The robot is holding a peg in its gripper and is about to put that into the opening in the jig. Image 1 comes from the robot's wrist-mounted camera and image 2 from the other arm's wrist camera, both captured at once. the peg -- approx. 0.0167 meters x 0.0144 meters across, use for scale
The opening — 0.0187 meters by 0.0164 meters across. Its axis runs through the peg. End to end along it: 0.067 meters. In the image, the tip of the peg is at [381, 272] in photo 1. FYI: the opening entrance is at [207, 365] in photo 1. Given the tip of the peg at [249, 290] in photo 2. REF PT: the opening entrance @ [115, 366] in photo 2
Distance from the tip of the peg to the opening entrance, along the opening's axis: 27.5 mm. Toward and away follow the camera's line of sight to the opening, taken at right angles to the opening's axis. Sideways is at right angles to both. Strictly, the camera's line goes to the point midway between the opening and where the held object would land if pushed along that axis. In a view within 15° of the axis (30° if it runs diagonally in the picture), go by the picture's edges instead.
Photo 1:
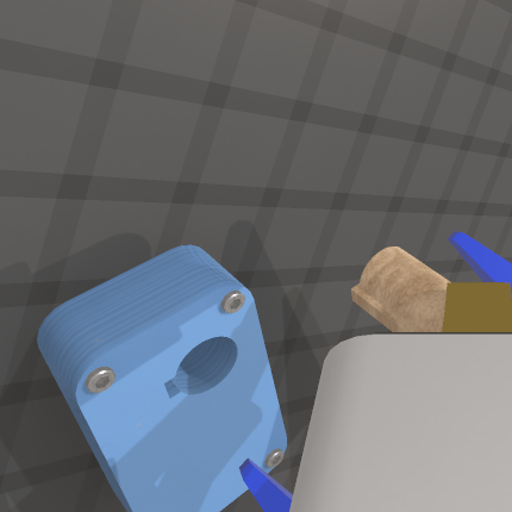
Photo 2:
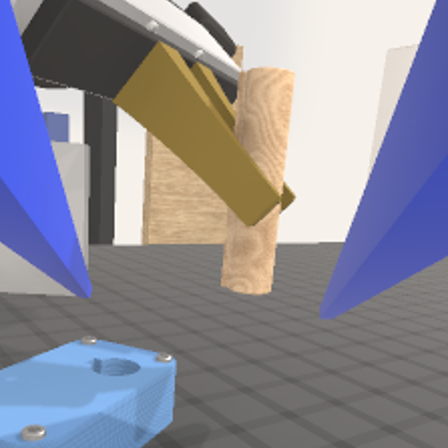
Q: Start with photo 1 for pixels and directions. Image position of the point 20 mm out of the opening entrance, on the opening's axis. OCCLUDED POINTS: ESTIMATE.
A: [251, 412]
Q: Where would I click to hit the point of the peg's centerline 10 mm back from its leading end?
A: [410, 293]
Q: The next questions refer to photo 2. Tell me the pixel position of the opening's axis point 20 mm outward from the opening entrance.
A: [117, 308]
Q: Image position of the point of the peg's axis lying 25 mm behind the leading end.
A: [256, 214]
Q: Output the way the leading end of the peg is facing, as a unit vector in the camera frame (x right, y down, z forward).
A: [-0.07, 0.96, 0.27]
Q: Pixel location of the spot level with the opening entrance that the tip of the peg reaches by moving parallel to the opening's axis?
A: [241, 366]
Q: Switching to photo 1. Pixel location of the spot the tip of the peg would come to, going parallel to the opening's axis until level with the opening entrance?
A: [312, 222]
